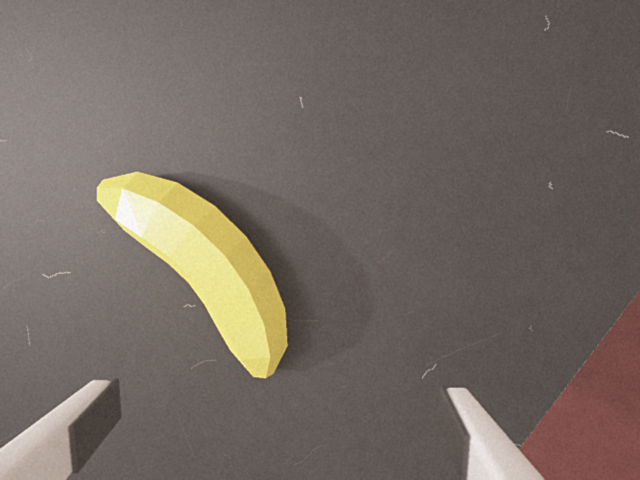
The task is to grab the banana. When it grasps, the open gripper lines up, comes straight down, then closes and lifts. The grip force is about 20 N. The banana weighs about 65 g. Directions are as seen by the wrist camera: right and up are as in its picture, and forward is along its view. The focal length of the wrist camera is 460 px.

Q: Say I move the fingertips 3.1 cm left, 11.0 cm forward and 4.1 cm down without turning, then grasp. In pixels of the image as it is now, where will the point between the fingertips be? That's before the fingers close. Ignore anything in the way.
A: (233, 405)

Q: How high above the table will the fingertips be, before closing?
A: 1.8 cm

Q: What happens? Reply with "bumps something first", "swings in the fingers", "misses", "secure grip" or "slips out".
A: misses

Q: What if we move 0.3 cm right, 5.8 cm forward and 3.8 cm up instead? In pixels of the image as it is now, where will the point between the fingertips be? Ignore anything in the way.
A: (301, 237)

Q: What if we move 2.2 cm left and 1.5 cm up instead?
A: (183, 334)

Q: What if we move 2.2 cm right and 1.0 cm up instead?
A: (376, 355)

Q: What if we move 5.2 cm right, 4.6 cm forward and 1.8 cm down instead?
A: (447, 406)
